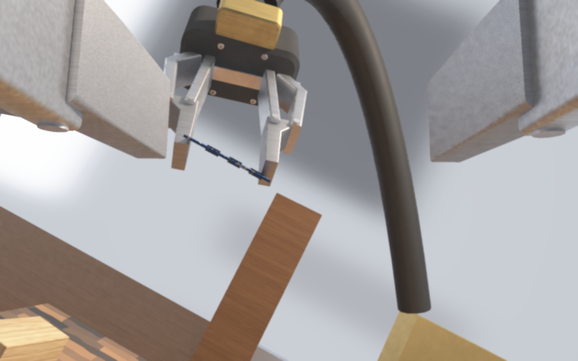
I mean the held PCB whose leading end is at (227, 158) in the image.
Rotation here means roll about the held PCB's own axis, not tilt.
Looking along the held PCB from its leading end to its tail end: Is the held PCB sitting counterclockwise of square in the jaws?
No
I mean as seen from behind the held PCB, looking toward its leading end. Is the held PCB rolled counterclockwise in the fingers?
Yes
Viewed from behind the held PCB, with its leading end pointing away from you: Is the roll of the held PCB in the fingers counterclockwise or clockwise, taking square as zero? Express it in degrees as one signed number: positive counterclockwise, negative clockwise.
17
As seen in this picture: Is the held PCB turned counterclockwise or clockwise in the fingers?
Clockwise
